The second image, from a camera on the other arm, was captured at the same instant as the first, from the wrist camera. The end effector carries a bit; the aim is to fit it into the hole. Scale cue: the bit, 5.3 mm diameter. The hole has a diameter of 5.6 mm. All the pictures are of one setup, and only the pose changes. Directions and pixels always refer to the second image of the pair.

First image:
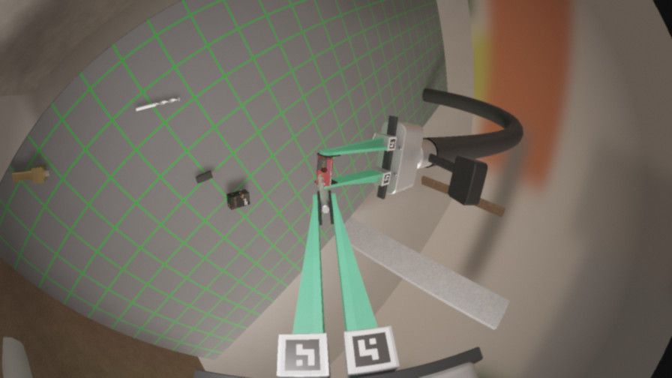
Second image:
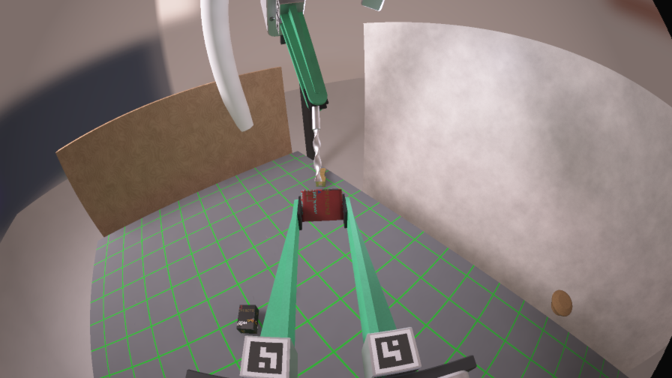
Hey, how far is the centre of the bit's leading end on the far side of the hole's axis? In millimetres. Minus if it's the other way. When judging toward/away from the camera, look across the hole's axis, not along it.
2.9

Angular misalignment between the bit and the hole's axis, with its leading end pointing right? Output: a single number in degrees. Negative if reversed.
-0.3
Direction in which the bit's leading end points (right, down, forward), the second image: [0.04, 1.00, -0.08]

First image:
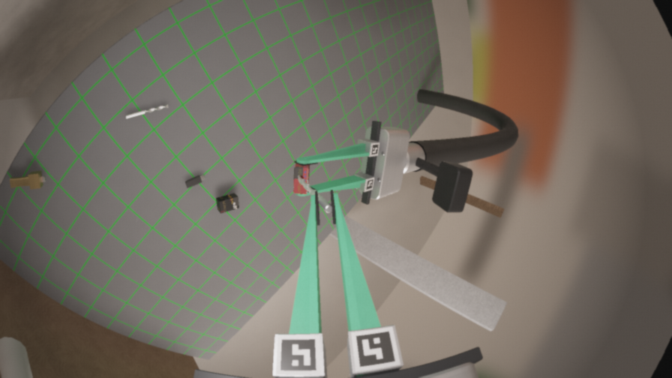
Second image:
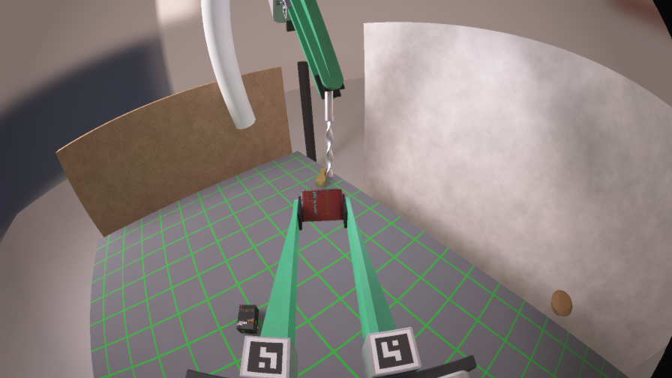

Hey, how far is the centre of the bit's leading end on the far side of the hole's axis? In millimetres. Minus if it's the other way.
0.7

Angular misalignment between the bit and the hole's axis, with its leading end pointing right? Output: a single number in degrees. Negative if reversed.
-2.3
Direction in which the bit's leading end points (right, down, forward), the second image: [0.01, 0.97, 0.25]
